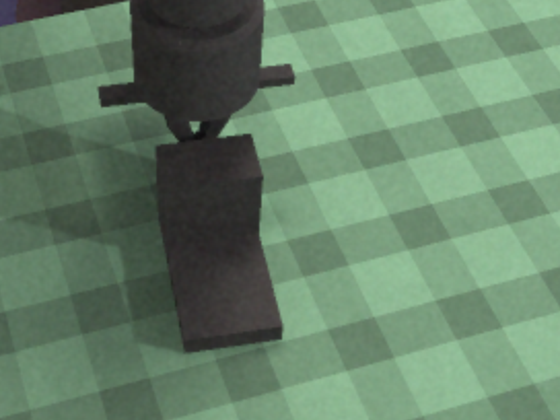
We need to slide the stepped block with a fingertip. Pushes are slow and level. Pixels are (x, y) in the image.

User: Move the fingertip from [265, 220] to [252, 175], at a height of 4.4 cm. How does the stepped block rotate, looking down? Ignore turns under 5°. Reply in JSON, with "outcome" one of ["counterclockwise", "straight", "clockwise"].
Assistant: {"outcome": "counterclockwise"}
